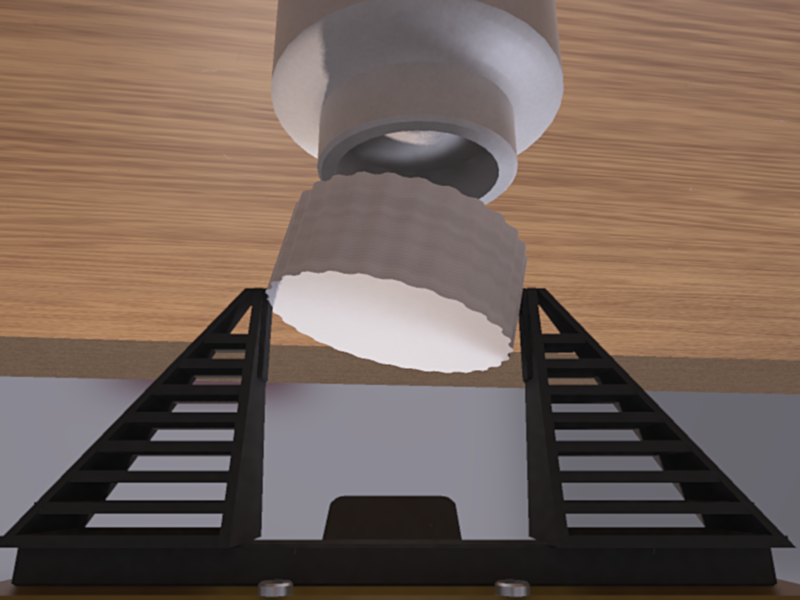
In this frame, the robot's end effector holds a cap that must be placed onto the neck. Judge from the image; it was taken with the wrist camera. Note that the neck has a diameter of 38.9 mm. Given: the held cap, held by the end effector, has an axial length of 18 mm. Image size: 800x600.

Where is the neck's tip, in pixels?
[416, 178]

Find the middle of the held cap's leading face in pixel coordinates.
[408, 243]

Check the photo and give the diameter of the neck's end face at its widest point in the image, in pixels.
192 px

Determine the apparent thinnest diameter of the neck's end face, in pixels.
98 px

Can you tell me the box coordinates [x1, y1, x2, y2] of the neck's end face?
[321, 121, 513, 219]

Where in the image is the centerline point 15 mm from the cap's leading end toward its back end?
[391, 313]

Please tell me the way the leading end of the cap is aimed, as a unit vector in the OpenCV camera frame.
[0.22, -0.90, 0.37]

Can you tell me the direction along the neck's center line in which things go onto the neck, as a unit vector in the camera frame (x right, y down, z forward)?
[0.00, -0.95, 0.31]

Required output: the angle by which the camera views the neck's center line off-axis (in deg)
60 degrees

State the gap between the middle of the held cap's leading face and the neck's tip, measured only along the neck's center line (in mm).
12.5 mm

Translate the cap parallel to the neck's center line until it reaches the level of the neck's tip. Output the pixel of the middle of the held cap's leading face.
[408, 186]

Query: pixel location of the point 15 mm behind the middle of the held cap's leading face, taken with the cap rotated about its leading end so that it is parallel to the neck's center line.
[409, 317]

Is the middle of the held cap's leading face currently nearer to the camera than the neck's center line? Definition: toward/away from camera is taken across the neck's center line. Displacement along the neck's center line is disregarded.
no

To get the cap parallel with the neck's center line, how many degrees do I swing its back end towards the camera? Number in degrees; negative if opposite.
-5

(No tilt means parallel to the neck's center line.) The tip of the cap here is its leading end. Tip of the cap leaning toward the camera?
No

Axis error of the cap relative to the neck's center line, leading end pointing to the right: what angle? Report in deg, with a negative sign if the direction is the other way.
+13

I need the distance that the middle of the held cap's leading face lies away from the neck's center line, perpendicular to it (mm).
3.6 mm
